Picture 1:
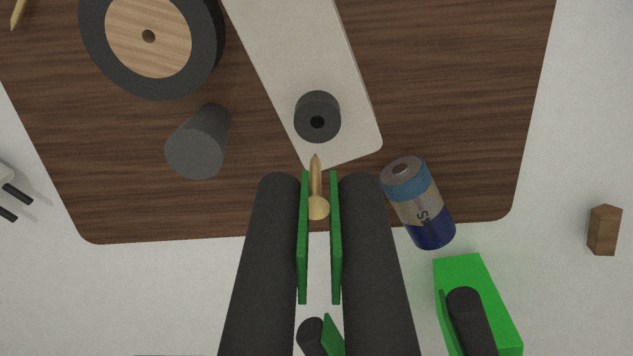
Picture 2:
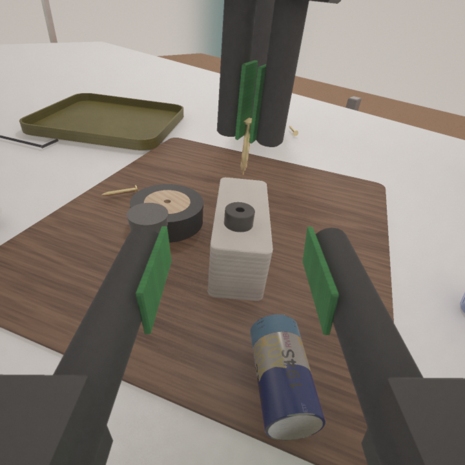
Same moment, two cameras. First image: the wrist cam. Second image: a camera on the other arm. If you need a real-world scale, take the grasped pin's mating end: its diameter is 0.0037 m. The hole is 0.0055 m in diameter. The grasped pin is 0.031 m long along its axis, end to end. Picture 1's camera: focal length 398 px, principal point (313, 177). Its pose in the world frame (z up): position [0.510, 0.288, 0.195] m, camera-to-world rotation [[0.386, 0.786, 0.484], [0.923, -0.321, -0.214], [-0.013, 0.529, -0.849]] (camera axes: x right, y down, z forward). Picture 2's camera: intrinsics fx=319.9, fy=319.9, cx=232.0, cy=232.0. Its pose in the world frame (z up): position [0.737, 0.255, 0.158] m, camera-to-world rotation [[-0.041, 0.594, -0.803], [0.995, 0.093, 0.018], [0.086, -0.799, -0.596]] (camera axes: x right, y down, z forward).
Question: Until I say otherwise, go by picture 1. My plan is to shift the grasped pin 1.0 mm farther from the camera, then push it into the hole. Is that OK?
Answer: No. That move goes the wrong way. Move the grasped pin 1.0 mm closer to the camera. Then guide it straight in.
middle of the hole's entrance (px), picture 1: (317, 122)
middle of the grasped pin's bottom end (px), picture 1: (315, 154)
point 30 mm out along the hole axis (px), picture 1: (316, 160)
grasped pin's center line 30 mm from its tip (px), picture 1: (315, 205)
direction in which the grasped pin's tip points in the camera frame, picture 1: [0.00, -0.53, 0.85]
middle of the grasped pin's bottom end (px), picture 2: (242, 174)
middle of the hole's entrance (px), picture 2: (240, 209)
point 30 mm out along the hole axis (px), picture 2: (245, 164)
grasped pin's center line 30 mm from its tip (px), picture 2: (249, 122)
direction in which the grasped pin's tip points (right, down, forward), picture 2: [-0.10, 0.79, 0.60]
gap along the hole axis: 24.0 mm
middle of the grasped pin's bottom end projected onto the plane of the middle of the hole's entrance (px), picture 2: (238, 210)
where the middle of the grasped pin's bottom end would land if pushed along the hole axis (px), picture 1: (315, 125)
